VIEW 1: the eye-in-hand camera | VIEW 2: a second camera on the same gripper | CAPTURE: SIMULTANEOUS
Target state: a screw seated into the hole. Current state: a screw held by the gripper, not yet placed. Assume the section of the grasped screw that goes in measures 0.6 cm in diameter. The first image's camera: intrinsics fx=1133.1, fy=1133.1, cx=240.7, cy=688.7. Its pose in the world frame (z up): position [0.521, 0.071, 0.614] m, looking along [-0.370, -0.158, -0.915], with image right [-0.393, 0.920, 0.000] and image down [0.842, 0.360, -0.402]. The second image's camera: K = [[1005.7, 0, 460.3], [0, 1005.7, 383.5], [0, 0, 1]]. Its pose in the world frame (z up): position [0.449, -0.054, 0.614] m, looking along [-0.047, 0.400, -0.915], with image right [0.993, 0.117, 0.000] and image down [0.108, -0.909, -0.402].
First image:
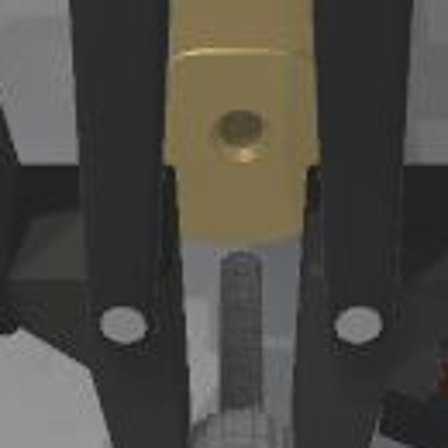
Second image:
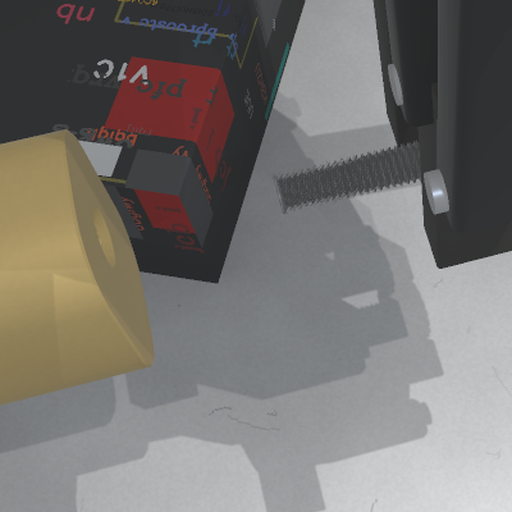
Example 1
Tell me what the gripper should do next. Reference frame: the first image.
It's lined up and straight, so guide it straight in.
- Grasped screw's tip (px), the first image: (240, 265)
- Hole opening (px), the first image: (240, 136)
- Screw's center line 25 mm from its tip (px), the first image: (240, 412)
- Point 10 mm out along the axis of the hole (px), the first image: (240, 186)
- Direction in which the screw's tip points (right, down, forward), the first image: [0.00, -0.92, 0.40]
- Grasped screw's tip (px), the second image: (277, 194)
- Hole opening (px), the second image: (104, 236)
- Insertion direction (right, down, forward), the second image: [-0.96, 0.26, -0.11]
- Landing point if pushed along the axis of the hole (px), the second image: (104, 236)
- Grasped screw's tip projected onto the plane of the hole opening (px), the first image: (240, 137)
